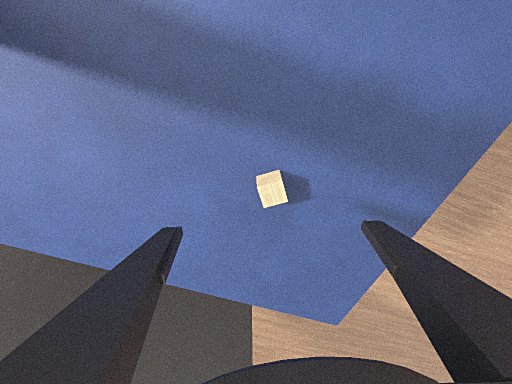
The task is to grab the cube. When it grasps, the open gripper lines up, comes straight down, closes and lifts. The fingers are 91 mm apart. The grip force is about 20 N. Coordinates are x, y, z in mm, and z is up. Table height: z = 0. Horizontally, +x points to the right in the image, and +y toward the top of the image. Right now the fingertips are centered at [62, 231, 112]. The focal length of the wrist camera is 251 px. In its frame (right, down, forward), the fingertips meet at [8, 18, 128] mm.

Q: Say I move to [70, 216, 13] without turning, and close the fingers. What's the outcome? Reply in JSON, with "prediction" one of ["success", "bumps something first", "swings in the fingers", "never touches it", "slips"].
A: {"prediction": "slips"}
